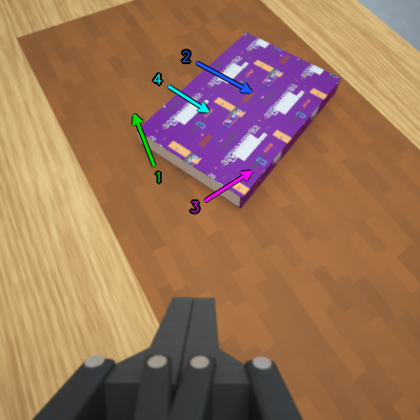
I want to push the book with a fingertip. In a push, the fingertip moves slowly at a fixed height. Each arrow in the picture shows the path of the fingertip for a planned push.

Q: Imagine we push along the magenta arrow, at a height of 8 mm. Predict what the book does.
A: It slides, and turns counterclockwise by about 15° (seen from above).
